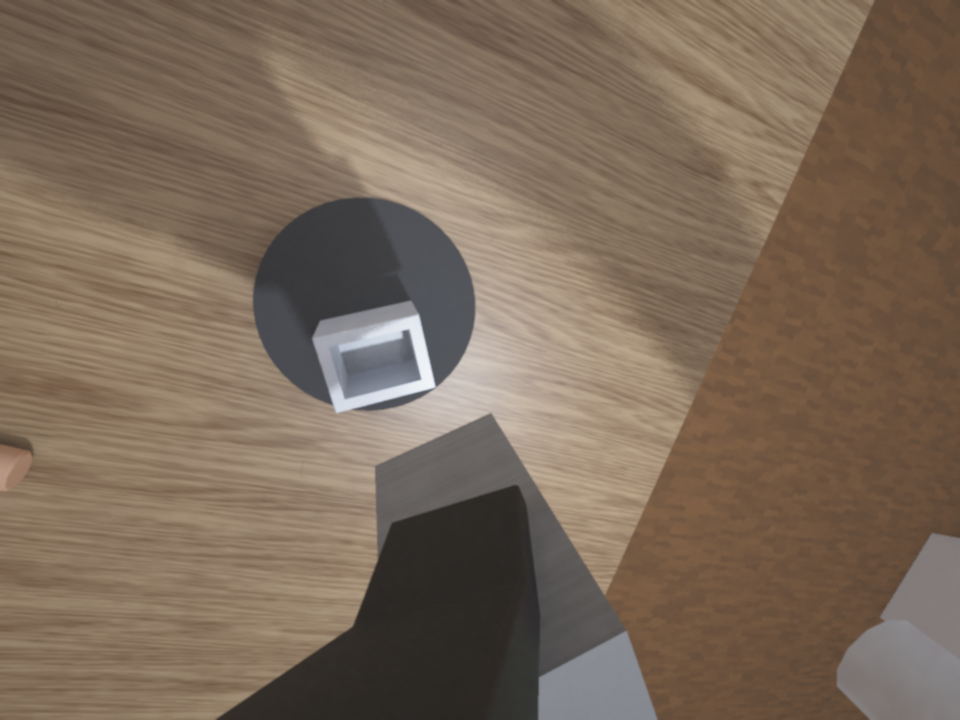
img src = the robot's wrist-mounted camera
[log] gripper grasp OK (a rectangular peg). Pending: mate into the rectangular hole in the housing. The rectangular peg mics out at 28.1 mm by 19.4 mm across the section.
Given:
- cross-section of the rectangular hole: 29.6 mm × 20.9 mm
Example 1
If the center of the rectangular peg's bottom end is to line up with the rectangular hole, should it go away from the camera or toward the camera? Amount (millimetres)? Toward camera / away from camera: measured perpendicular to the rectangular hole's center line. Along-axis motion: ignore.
Toward, 6 mm

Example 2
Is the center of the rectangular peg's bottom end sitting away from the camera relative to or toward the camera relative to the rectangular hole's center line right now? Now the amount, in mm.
Away, 6 mm

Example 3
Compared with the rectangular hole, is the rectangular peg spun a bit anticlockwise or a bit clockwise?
anticlockwise

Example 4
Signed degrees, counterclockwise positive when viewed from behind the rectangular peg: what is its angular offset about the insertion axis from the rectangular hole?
+11

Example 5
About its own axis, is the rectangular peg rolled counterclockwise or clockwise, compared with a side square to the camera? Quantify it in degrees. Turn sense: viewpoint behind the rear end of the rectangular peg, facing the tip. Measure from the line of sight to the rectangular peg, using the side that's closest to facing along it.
Counterclockwise, 7°

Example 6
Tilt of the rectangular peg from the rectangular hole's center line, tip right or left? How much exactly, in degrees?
0°

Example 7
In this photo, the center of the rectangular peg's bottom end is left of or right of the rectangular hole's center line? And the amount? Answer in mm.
Right, 14 mm

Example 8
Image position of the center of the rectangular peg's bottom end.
(449, 472)

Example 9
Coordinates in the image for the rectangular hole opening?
(376, 364)

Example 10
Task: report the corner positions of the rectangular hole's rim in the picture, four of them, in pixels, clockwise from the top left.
(328, 347), (409, 328), (422, 380), (344, 399)

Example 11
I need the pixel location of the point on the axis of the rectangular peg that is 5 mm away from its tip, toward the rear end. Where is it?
(453, 484)

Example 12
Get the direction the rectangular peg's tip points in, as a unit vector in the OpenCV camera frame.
[-0.24, -0.31, 0.92]

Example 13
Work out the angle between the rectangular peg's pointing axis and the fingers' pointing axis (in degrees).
14°

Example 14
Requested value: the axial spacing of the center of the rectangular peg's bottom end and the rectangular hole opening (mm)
74 mm

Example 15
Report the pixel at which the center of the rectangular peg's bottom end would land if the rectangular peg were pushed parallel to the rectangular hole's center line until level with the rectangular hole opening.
(416, 372)
